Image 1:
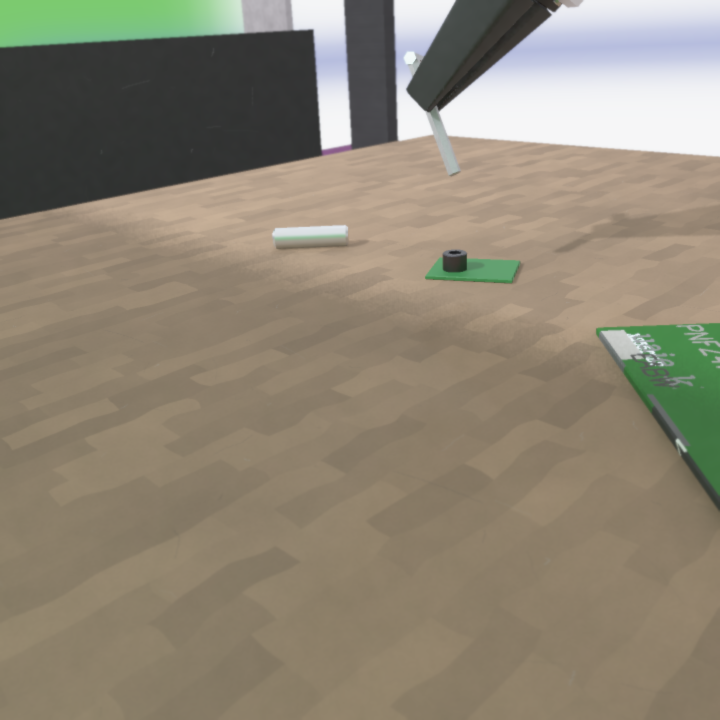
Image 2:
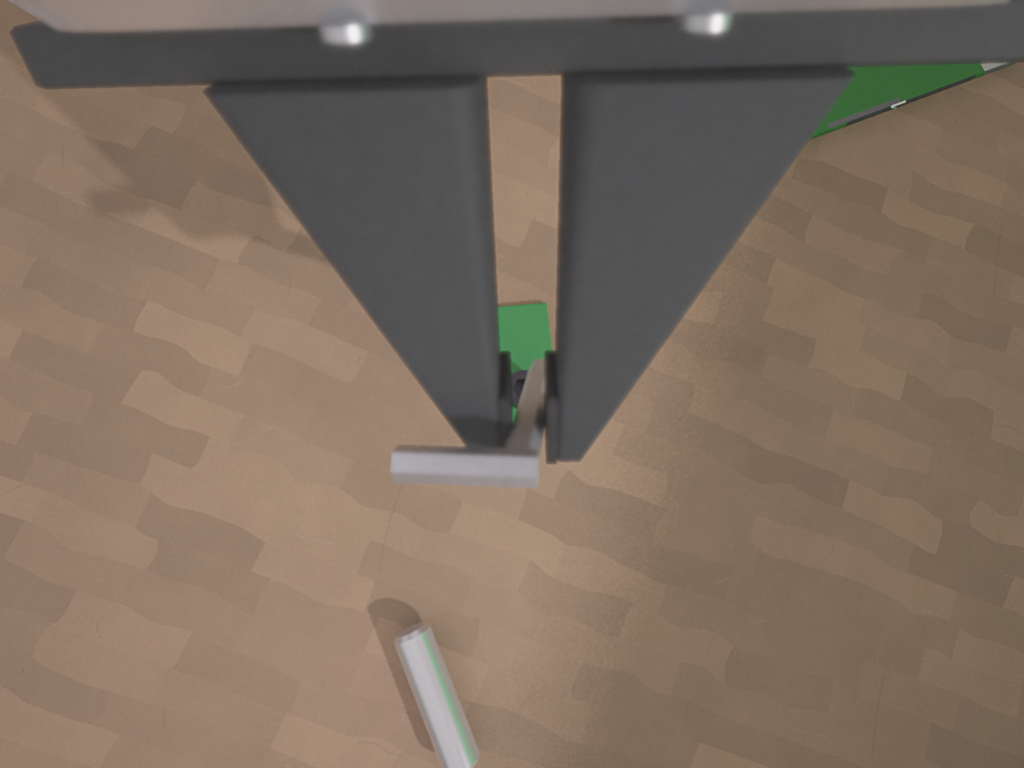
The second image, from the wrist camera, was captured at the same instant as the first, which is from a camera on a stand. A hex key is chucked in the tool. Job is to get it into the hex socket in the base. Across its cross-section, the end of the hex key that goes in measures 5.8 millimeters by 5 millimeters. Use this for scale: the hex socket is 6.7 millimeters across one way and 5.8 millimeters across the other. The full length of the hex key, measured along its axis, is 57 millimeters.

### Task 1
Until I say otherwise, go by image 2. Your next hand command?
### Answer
Swing the hex key's tail end 11° right and 25° up in the image, pivoting on its bottom. Roll it 6° counterclockwise, as seen from its tail end. Then guide it straight in.
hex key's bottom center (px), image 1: [455, 174]
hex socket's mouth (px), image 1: [454, 252]
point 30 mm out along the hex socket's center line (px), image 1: [454, 187]
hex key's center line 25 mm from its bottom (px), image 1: [435, 121]
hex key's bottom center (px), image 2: [541, 368]
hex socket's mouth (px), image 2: [523, 388]
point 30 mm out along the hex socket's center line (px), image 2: [537, 373]
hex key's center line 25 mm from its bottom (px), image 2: [533, 403]
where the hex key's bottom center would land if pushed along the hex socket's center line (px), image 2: [523, 387]
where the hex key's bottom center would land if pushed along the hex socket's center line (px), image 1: [455, 252]

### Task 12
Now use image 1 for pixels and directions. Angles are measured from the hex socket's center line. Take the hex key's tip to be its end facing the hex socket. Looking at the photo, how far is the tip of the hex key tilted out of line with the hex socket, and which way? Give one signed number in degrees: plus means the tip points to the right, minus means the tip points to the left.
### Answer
20°

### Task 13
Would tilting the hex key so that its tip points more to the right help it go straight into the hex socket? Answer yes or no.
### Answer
no

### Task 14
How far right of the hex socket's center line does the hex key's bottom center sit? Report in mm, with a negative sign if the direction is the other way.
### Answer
0.1
